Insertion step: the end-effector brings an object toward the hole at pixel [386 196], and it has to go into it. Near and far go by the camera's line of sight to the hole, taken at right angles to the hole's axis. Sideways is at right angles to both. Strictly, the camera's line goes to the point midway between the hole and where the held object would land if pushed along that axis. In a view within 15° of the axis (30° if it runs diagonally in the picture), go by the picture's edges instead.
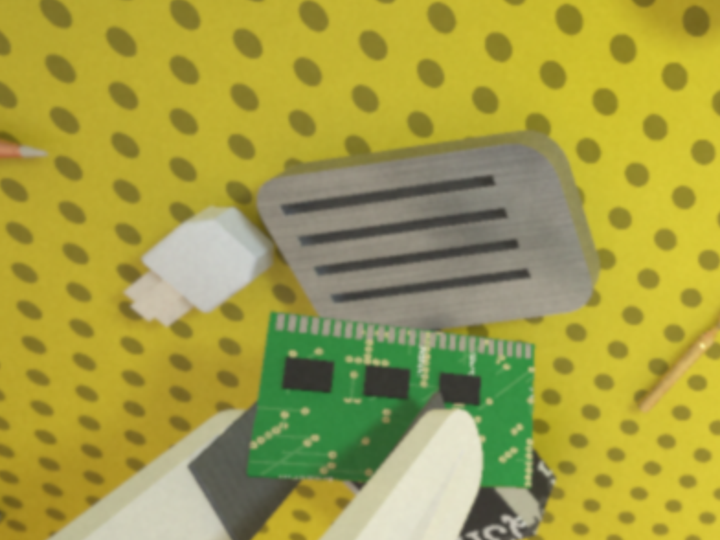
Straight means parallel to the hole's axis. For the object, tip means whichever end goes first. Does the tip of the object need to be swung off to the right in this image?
Yes.
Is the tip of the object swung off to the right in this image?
No.
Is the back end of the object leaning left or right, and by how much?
Right, 29°
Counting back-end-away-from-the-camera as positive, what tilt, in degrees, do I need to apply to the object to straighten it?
-21 degrees
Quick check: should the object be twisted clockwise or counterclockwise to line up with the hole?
counterclockwise
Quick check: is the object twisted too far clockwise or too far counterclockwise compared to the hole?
clockwise
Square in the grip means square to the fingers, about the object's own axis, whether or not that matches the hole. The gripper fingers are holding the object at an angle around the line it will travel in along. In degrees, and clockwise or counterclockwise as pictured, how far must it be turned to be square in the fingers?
26 degrees, counterclockwise
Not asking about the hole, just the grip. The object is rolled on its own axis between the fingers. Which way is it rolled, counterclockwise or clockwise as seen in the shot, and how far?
Clockwise, 26°
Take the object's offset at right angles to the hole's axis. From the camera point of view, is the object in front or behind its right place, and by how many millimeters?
Behind, 3.1 mm
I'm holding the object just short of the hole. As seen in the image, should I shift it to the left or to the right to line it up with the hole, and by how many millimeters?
To the left, 22.0 mm
